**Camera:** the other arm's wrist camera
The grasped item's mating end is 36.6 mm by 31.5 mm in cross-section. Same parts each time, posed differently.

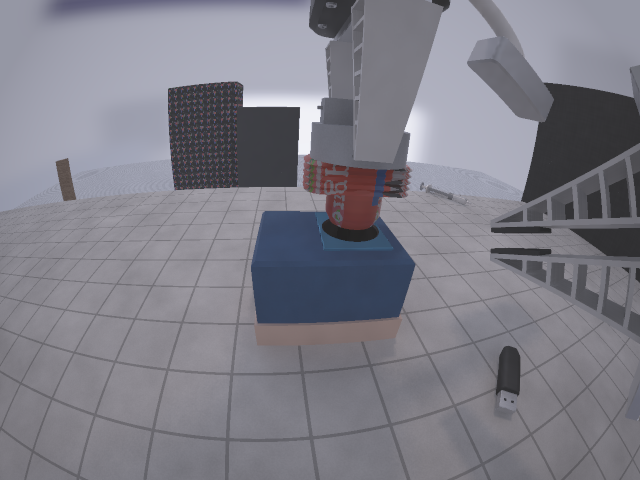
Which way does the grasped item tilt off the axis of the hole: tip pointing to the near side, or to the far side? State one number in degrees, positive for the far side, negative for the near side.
0
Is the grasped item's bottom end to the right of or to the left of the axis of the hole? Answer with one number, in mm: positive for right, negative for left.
0.0
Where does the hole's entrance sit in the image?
[350, 227]
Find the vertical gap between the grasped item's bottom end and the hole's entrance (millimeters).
5.1

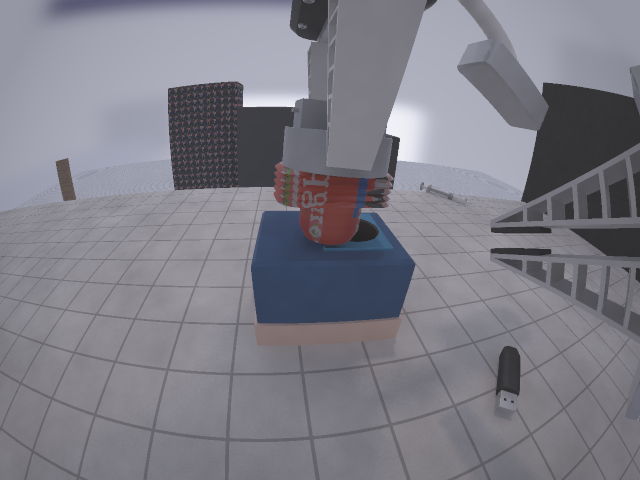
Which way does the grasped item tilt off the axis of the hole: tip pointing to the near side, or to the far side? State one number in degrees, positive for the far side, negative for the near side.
-3
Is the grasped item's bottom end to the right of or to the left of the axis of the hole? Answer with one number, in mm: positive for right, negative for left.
-12.5
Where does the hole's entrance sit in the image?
[350, 227]
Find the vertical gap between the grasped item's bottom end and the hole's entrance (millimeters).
2.1

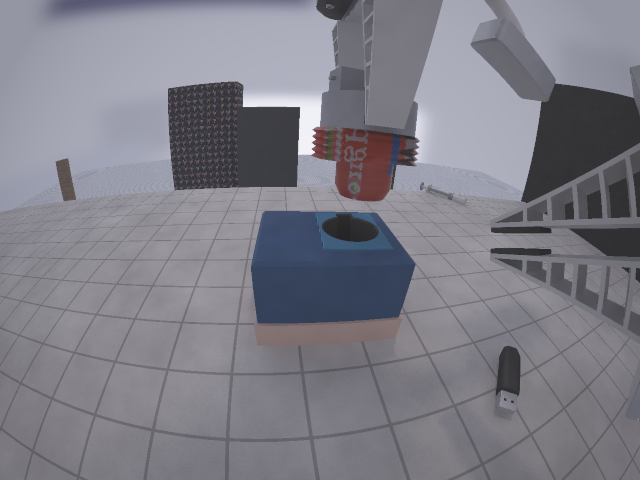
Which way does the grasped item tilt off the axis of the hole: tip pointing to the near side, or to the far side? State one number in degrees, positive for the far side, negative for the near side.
-4
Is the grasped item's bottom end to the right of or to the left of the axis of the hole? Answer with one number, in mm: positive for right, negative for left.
4.0
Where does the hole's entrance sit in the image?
[350, 227]
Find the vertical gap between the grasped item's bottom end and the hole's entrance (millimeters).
20.7

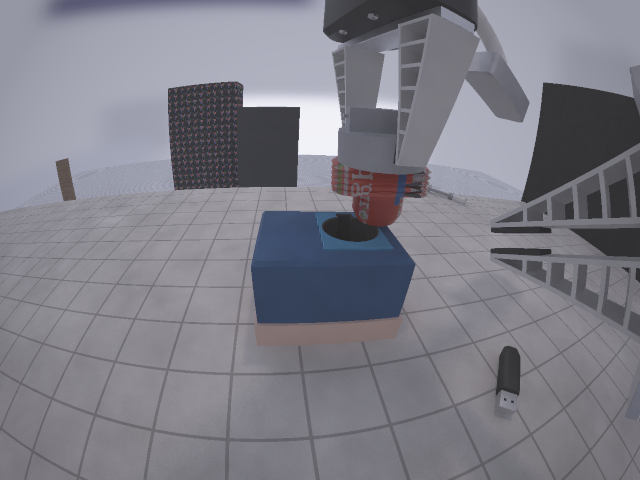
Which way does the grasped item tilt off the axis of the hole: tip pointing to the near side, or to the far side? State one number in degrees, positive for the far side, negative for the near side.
4
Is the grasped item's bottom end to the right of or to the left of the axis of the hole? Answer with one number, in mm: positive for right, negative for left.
14.5
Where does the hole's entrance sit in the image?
[350, 227]
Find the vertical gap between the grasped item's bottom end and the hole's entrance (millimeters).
3.3

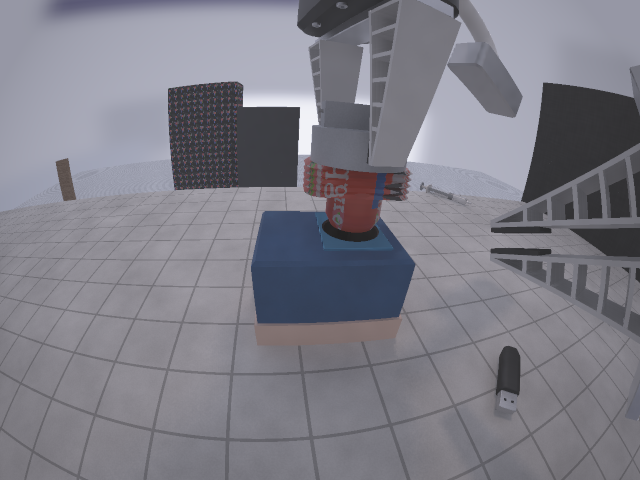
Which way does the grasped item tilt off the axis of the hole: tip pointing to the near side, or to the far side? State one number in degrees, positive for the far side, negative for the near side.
0
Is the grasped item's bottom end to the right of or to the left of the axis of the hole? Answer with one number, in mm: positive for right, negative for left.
0.2
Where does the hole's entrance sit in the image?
[350, 227]
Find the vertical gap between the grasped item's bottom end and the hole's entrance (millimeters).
3.4

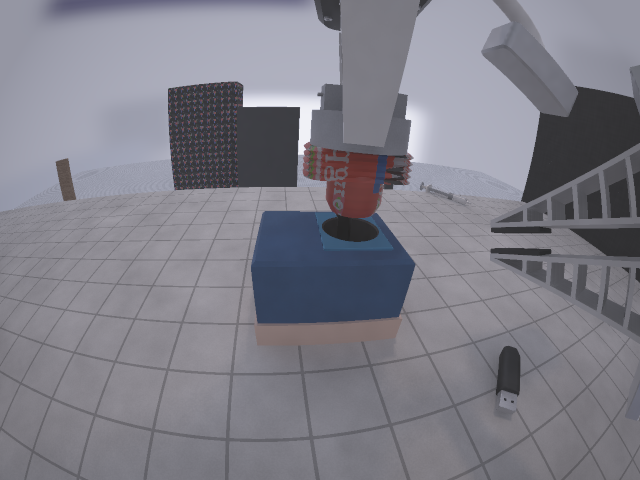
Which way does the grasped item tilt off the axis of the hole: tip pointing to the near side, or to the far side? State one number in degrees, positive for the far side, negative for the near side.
0
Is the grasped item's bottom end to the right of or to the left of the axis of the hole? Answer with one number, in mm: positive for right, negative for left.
-0.3
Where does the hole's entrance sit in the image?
[350, 227]
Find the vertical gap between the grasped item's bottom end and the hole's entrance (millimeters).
11.9

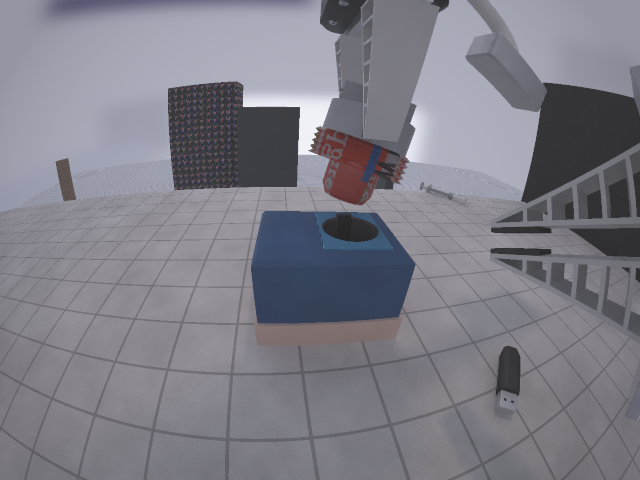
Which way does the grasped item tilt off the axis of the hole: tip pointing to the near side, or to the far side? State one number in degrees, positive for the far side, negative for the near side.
-7
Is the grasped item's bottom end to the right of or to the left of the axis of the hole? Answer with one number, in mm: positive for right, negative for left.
-6.1
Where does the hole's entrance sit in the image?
[350, 227]
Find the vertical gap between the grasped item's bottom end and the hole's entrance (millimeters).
14.6

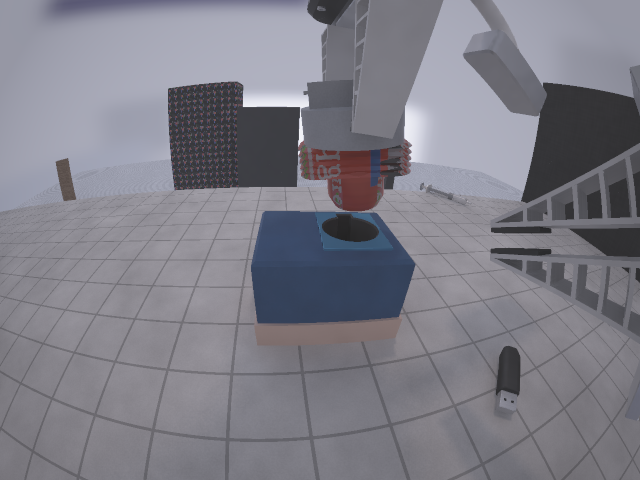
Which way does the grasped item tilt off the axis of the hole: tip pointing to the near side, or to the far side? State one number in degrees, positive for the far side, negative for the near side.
8
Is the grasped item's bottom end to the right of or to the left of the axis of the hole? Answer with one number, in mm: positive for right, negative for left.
1.3
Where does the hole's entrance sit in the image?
[350, 227]
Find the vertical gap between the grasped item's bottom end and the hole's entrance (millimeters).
16.5
